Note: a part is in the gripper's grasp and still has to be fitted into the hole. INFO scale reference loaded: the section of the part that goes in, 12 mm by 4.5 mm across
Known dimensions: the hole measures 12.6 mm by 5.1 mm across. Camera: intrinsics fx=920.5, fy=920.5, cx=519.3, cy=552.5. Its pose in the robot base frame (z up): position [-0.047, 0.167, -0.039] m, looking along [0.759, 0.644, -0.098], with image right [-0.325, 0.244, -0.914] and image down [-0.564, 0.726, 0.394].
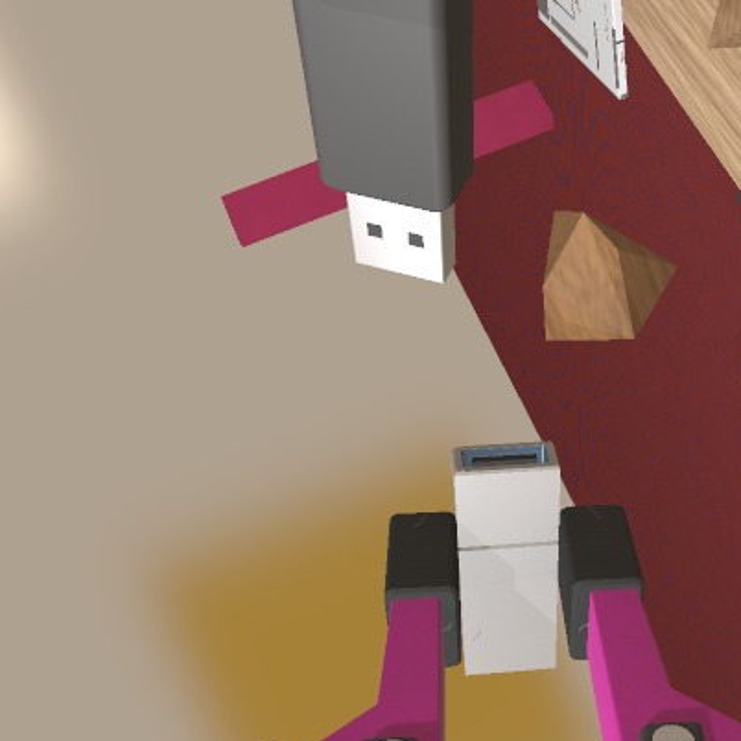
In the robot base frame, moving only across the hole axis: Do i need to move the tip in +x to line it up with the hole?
no

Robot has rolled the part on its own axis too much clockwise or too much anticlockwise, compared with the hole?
clockwise

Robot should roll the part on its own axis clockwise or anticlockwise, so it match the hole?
anticlockwise

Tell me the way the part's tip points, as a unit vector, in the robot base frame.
[0.31, 0.93, 0.17]

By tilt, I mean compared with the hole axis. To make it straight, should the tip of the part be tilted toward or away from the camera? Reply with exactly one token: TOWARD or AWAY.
TOWARD

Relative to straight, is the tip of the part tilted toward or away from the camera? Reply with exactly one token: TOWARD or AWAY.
AWAY

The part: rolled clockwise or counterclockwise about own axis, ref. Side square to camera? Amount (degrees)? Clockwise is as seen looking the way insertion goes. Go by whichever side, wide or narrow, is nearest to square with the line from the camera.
clockwise, 25°

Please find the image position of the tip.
(405, 263)

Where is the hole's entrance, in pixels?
(504, 456)

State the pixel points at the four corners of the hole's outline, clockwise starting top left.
(460, 450), (545, 445), (550, 462), (462, 468)

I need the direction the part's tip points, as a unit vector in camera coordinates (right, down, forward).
[-0.03, 0.57, 0.82]

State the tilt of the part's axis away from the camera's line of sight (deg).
52°

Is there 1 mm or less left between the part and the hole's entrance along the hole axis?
no

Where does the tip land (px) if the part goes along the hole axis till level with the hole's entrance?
(421, 459)

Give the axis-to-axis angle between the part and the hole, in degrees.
19°
